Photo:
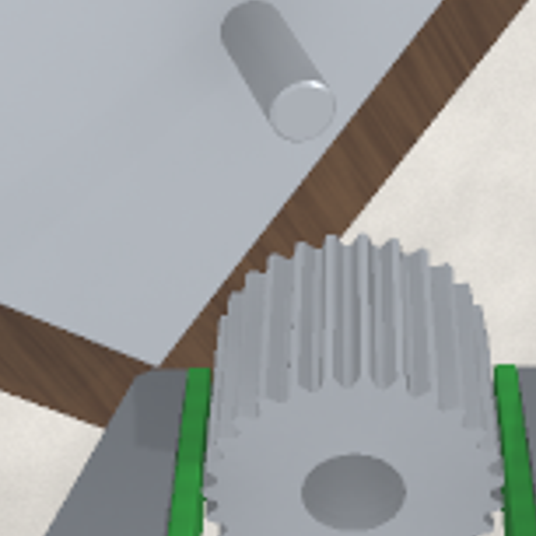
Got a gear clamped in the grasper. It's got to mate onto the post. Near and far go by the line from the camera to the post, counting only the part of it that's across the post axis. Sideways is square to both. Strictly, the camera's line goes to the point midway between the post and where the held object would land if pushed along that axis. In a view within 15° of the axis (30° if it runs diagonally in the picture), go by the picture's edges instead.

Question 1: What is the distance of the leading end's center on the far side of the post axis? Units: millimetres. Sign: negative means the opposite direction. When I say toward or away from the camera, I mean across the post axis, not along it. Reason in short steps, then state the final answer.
Leading end at (353, 344), post at (304, 113)
Gap along the axis ≈ 44.1 mm
Pushed straight on, it lands at (217, 97)
Its miss has a component of 57.6 px to the near side
Scale that way ≈ 7.63 px/mm
Offset = 57.6 / 7.63 = 7.5 mm
Final answer: -7.5
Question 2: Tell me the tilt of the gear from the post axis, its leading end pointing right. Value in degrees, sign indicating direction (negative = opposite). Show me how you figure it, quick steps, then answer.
Leading end at (353, 344)
10 mm back along its center line: (353, 422)
If it were straight, that would be at (393, 417)
The difference has a component of 36.8 px left
At about 12.38 px/mm, that's 36.8 / 12.38 = 3.0 mm
Its rear end leans asin(3.0 / 10) = 17° that way, so its leading end points right
Final answer: +17
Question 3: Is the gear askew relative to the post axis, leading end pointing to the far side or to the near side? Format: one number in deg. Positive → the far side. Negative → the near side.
+8
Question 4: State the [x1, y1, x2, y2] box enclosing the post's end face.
[274, 86, 333, 139]
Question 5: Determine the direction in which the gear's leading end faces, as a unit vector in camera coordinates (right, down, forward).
[-0.03, -0.52, 0.86]
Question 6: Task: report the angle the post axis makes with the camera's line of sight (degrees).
35°
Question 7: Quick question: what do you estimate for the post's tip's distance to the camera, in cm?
18.5 cm
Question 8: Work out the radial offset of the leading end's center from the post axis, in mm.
10.5 mm
